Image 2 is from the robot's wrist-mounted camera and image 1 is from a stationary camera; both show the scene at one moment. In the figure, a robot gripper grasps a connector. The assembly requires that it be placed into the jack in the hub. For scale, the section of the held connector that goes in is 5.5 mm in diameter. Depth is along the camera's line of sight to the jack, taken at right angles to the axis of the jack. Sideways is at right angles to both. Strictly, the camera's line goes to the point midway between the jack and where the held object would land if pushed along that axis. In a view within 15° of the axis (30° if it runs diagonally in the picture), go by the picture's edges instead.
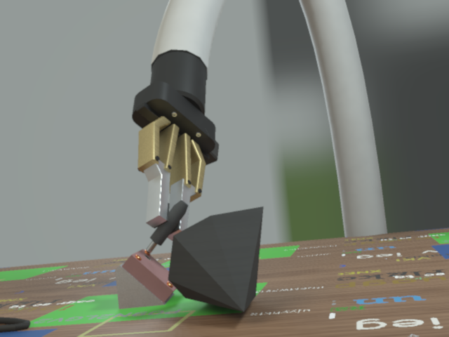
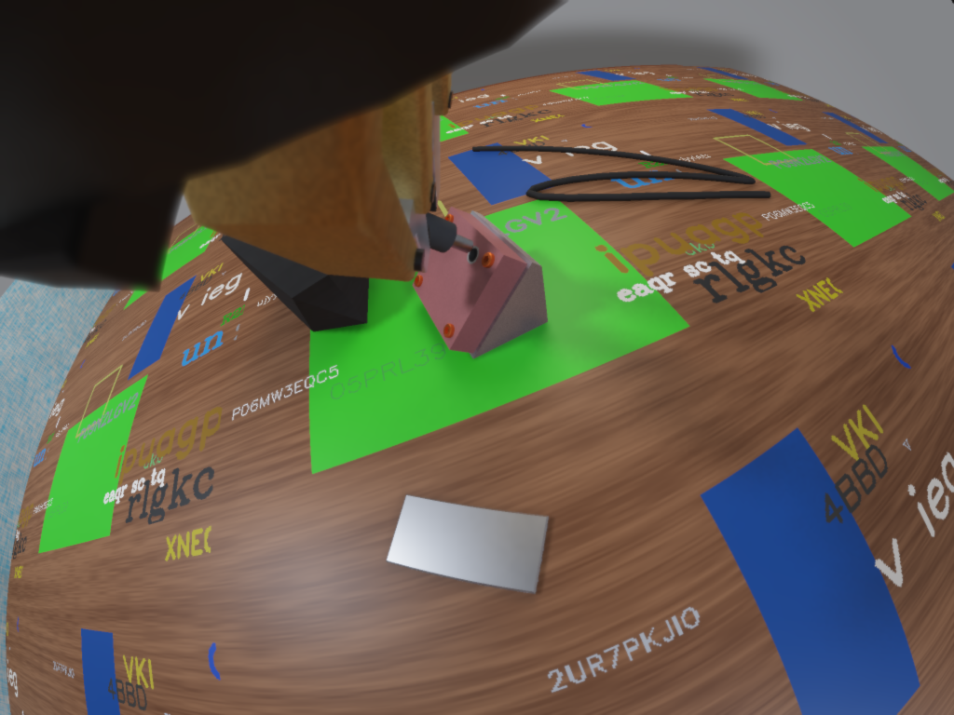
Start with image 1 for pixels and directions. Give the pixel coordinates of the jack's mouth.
[147, 257]
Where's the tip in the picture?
[147, 251]
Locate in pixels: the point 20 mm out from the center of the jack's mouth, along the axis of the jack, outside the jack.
[162, 239]
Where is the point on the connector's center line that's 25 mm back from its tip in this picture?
[165, 228]
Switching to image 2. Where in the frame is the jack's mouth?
[473, 254]
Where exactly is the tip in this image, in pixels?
[470, 247]
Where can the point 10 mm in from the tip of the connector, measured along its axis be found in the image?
[449, 238]
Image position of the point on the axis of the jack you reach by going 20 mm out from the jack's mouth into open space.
[430, 241]
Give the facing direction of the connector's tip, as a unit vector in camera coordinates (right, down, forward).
[0.77, 0.15, 0.62]
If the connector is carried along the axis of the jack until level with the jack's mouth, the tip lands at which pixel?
[477, 249]
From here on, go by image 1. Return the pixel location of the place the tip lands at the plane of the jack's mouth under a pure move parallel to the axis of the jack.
[145, 255]
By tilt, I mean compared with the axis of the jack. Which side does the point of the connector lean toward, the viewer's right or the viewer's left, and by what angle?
The viewer's right, 3°
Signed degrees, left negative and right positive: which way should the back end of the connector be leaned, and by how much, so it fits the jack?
+3°
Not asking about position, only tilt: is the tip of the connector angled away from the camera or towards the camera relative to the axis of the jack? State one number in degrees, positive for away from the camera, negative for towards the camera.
1
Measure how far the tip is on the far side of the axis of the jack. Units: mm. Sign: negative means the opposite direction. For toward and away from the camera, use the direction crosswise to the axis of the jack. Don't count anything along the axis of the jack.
1
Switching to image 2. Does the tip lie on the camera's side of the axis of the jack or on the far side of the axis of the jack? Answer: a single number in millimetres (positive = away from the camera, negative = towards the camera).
-2
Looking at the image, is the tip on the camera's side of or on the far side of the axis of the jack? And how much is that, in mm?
2 mm to the camera's side
